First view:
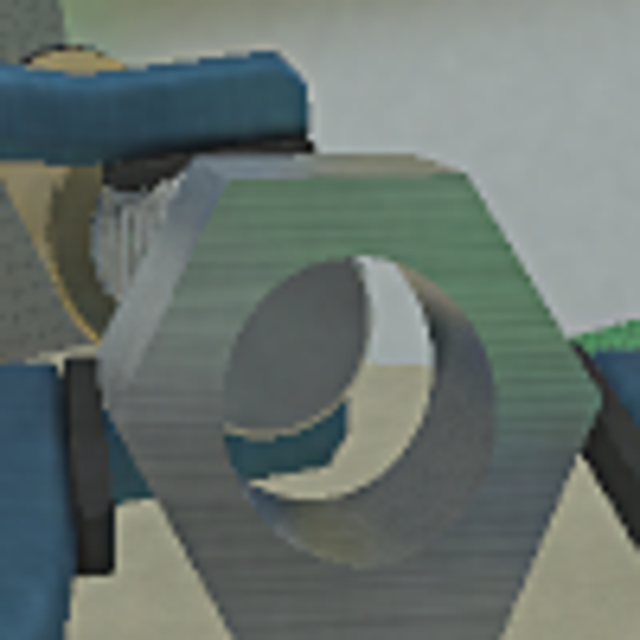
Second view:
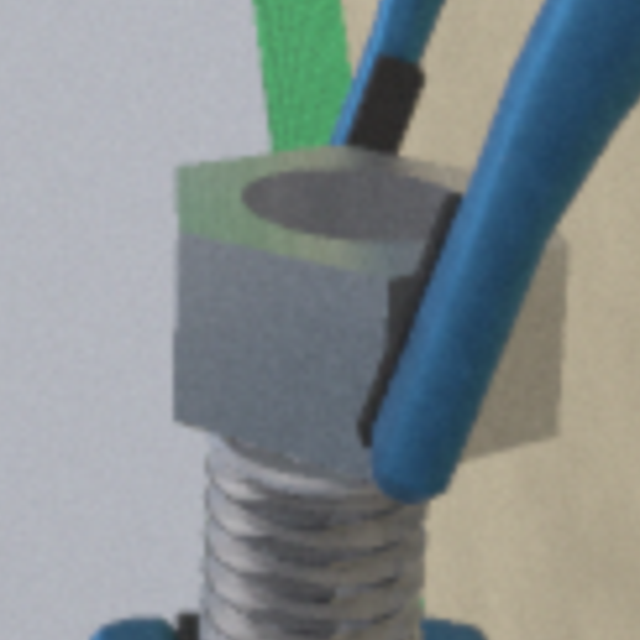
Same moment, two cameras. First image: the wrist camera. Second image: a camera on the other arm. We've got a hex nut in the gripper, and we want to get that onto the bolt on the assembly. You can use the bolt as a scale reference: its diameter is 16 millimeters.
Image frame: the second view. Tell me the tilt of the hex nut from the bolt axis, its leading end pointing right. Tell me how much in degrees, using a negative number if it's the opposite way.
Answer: 0

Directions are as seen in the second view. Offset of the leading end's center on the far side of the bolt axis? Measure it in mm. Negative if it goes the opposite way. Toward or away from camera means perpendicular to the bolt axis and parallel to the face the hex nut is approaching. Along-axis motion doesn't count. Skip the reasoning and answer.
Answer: 3

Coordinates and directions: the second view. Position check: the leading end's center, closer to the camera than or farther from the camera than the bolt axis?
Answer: Farther

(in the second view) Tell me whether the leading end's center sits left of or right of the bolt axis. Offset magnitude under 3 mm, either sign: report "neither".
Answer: neither

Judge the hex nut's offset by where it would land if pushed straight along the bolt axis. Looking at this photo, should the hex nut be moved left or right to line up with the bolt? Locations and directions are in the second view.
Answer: It should be moved left.

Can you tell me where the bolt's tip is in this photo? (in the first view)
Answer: (263, 314)

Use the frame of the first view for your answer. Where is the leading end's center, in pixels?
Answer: (309, 360)

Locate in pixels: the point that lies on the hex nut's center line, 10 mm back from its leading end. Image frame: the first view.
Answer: (345, 394)

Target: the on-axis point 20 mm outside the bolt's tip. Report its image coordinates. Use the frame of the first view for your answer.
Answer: (331, 378)

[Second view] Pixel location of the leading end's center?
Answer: (350, 383)

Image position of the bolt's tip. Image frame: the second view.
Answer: (317, 428)

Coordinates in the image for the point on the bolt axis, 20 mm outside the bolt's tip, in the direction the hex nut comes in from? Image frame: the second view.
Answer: (329, 155)

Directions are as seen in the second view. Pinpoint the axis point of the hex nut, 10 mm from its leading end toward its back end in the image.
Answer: (356, 250)

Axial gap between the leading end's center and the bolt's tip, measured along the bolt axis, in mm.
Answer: 2 mm

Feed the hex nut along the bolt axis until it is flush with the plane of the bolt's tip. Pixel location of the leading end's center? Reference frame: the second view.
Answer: (349, 413)

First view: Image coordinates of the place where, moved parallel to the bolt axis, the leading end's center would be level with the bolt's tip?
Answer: (302, 353)

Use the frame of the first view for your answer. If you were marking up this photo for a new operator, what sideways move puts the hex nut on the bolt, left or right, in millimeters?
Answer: Left, 3 mm

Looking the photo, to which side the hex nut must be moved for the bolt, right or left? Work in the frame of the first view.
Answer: Left
